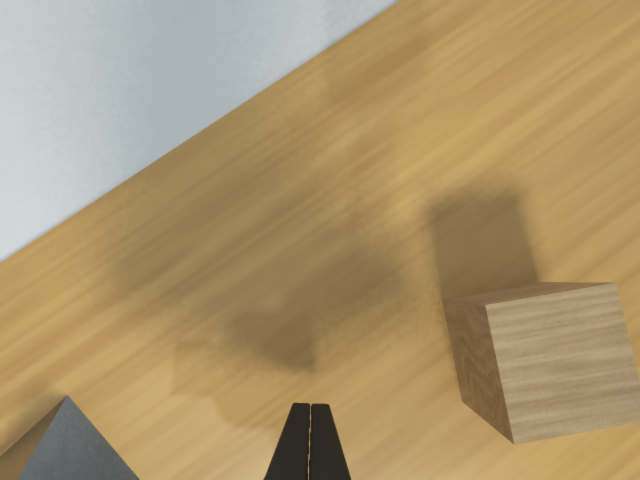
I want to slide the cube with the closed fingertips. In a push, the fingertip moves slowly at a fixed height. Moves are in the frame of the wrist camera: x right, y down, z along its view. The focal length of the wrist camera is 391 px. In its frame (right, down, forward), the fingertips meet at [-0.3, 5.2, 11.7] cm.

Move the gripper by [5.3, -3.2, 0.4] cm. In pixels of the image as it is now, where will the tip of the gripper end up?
[481, 303]

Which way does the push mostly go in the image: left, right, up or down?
right

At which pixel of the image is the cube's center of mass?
[529, 349]

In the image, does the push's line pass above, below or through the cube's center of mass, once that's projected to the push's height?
Above it

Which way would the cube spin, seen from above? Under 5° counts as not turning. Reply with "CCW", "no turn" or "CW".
CW
